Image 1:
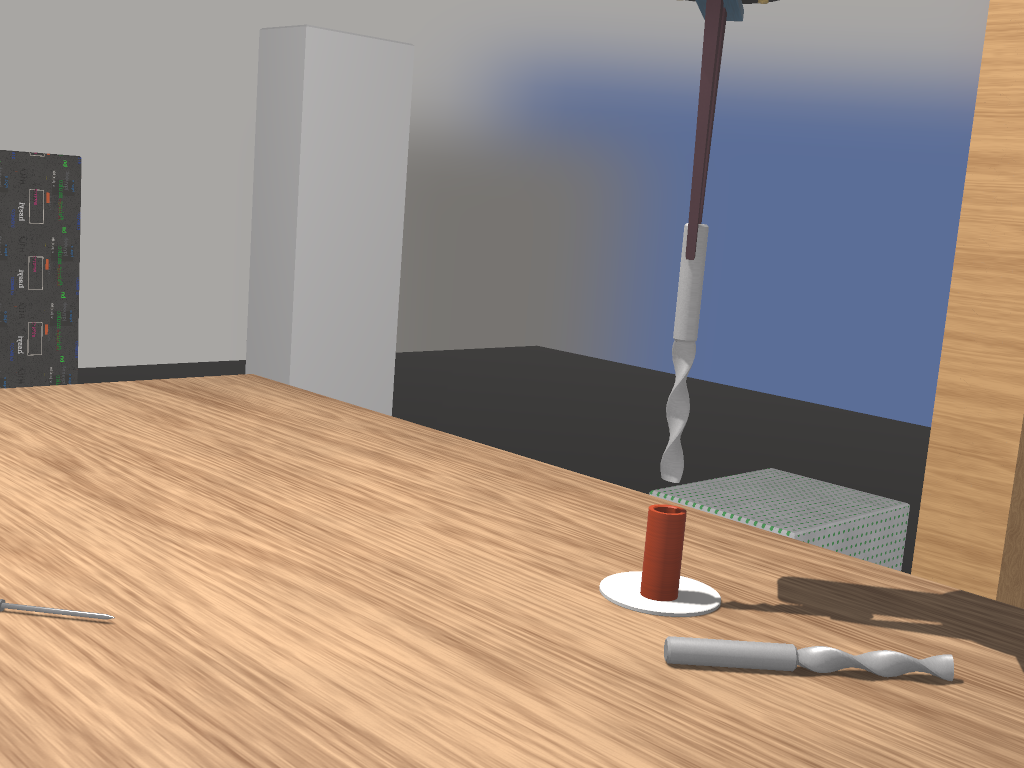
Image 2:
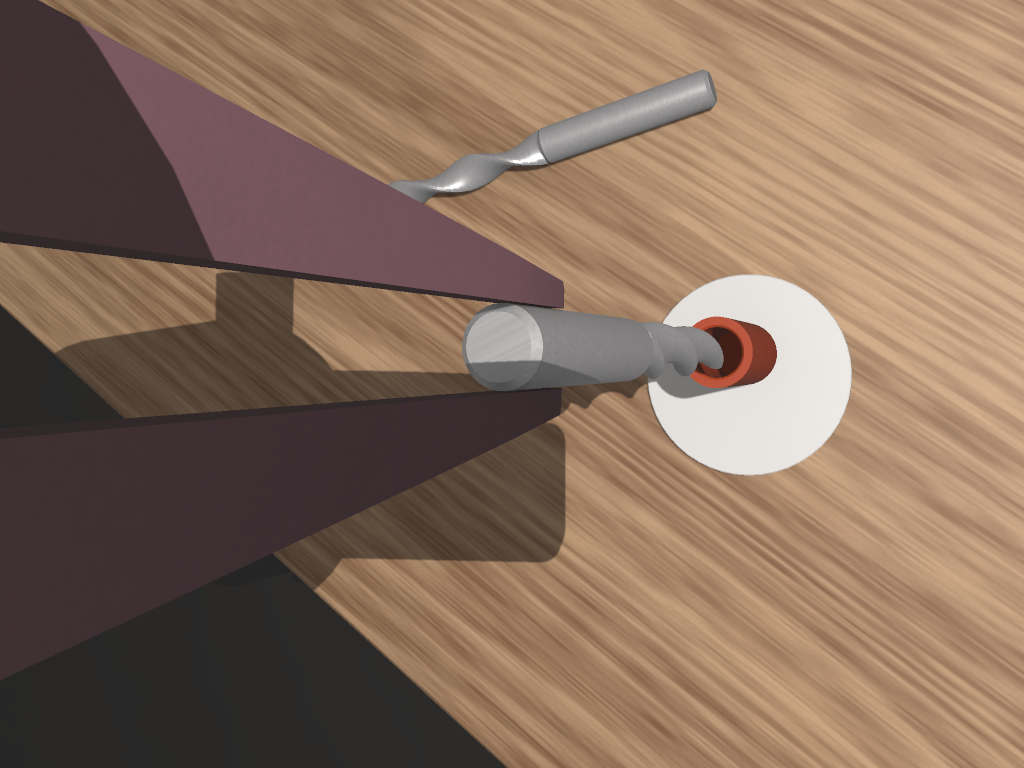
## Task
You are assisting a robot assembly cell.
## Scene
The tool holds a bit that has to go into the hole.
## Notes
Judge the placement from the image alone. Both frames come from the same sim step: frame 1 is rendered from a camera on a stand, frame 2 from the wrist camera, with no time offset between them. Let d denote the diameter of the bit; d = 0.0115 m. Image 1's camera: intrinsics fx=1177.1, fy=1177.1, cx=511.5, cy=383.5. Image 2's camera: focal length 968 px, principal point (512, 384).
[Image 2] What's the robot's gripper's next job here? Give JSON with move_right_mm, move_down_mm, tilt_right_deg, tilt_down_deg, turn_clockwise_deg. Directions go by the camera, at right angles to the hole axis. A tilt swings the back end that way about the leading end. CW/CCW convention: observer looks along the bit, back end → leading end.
{"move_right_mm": 0.0, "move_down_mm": 0.0, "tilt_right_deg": 0, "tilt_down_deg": 0, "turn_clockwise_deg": 0}
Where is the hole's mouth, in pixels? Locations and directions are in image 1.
(667, 509)
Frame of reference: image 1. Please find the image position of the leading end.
(670, 480)
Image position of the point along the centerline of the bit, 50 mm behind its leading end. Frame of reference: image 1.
(680, 380)
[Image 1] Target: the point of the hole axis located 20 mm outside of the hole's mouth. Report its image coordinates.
(671, 470)
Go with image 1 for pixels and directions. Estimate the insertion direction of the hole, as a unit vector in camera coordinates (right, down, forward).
[-0.08, 0.98, 0.16]
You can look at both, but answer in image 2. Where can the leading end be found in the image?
(704, 351)
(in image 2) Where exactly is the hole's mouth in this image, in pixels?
(716, 352)
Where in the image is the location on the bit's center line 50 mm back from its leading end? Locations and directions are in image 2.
(651, 350)
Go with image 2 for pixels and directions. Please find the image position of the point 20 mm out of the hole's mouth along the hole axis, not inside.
(699, 351)
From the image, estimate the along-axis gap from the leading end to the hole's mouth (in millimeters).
14.8 mm
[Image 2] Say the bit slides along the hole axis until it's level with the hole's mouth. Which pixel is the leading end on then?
(716, 352)
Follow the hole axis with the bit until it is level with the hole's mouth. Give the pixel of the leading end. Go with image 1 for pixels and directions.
(667, 509)
